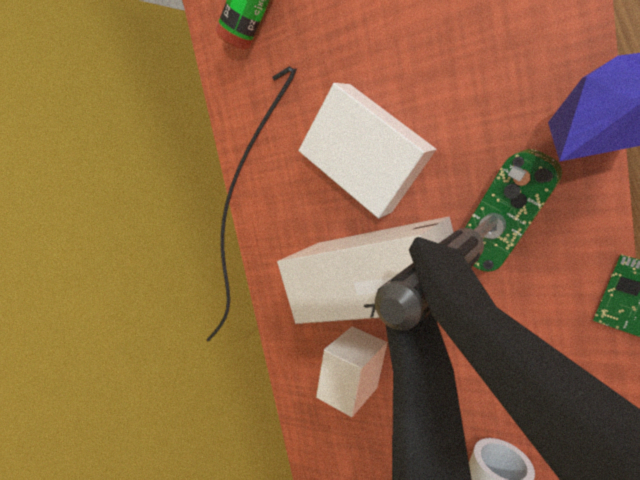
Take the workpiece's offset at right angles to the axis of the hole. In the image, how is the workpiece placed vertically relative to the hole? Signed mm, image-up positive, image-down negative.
+4.9 mm
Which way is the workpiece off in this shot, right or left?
It's off to the right.
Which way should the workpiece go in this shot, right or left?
It should go left.
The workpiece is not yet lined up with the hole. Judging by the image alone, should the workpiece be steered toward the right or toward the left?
Toward the left
